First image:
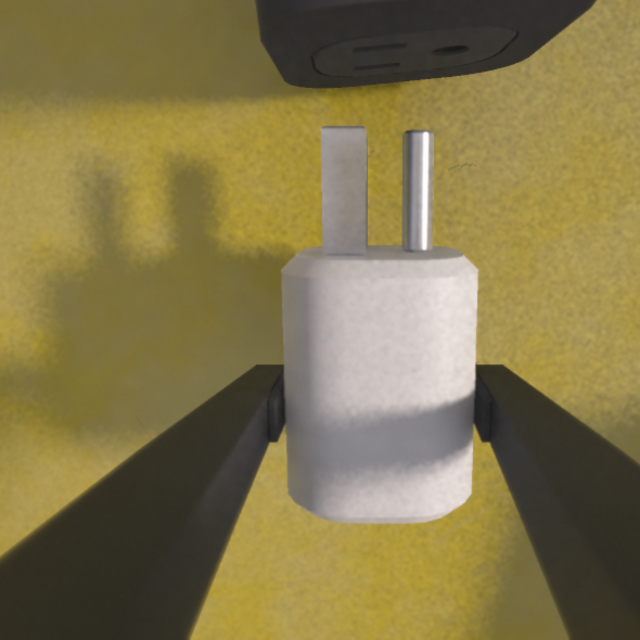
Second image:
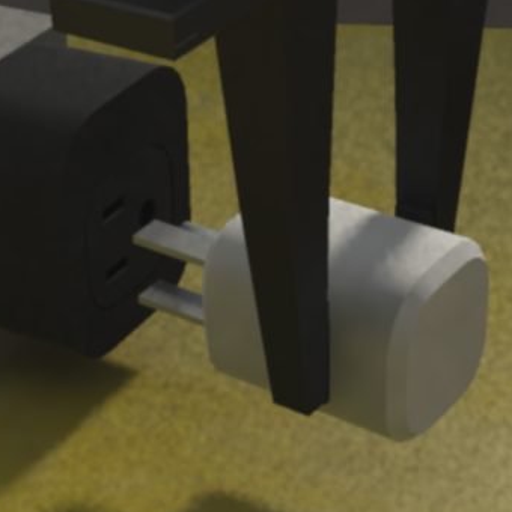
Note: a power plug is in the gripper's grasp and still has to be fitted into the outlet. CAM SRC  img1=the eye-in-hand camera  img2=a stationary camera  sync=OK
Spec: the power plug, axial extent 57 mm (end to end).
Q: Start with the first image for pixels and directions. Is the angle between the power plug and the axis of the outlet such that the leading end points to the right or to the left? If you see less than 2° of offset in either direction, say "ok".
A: Right
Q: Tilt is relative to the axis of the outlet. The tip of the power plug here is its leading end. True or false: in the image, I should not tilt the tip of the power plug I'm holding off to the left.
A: False
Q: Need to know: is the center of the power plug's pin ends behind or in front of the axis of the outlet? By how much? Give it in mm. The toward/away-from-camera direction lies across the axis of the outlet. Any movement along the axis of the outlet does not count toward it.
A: In front, 2.0 mm
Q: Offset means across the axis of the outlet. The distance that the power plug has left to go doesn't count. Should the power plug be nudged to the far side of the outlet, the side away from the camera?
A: Yes
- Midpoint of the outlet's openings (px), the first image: (411,54)
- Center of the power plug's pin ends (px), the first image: (379,130)
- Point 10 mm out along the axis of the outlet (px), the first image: (417,123)
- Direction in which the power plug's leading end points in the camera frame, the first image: [0.00, -0.98, -0.19]
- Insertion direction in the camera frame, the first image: [-0.10, -0.98, -0.19]
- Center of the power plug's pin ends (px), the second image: (162,247)
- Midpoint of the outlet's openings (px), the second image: (131,227)
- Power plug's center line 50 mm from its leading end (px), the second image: (408,332)
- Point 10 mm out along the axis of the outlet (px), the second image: (177,239)
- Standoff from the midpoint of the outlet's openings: 10.7 mm
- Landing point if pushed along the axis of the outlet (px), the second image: (113,234)
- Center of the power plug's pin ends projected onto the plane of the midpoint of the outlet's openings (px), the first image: (372,56)
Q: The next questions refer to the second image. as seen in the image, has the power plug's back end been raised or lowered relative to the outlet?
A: it's been lowered.
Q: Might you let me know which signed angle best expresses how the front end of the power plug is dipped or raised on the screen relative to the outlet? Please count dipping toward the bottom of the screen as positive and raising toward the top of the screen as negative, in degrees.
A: -3°
